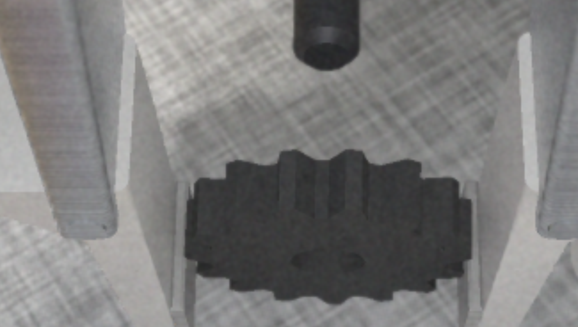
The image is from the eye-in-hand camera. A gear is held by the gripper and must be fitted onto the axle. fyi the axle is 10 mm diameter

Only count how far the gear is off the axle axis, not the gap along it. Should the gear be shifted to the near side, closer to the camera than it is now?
Yes
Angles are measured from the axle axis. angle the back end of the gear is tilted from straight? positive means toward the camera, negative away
-8°
